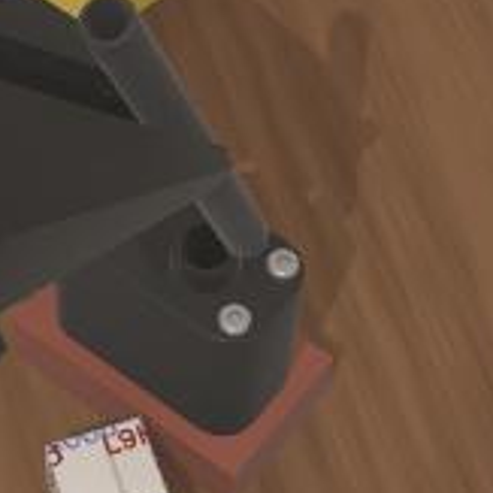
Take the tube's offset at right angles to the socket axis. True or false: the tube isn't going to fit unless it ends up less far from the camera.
False

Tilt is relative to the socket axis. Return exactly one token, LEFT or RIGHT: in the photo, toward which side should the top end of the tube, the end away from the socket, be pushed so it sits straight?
RIGHT

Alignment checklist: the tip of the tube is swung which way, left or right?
right

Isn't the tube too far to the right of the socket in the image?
Yes

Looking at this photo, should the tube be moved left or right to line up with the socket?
It should be moved left.

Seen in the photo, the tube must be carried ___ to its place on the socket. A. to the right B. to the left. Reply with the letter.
B

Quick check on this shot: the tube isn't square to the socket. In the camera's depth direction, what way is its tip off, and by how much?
Away from the camera, 16°

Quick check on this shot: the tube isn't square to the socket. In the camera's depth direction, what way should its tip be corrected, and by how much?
Toward the camera, 16°
